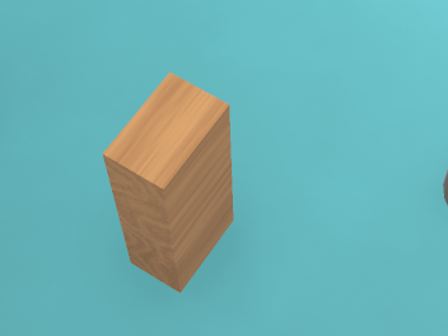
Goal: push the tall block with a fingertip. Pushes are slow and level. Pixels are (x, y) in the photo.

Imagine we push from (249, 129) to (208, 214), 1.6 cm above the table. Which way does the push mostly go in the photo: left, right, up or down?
down

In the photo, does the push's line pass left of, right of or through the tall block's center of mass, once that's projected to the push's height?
Right of it

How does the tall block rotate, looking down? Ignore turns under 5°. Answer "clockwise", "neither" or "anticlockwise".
clockwise
